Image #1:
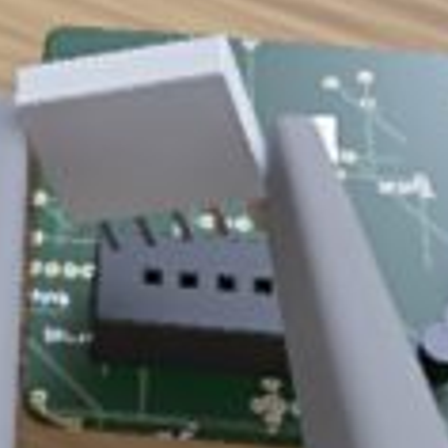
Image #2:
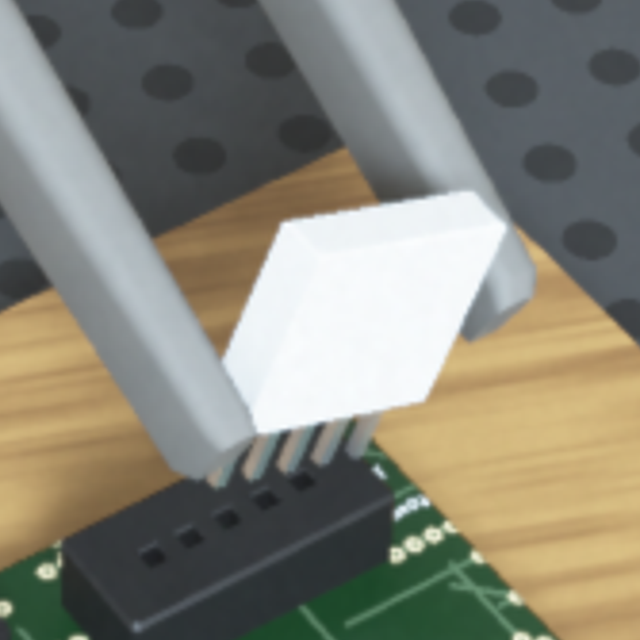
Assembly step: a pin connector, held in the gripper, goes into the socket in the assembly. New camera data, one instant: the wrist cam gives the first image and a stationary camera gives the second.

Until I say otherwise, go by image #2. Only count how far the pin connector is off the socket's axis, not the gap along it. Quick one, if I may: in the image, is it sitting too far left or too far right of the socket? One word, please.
right
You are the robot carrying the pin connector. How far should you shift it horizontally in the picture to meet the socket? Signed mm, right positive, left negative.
-4.3 mm
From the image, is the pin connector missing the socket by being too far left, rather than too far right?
No
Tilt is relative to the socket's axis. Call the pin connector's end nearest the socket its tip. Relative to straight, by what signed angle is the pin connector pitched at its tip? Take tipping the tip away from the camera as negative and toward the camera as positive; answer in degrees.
+11.6°
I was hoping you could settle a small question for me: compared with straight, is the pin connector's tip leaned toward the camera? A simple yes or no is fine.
Yes
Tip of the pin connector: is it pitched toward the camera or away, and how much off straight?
Toward, 11.6°
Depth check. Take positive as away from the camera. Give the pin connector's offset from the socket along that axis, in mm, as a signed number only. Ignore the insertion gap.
+1.2
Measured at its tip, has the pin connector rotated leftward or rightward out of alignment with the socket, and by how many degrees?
Leftward, 17.7°
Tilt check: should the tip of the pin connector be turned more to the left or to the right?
right
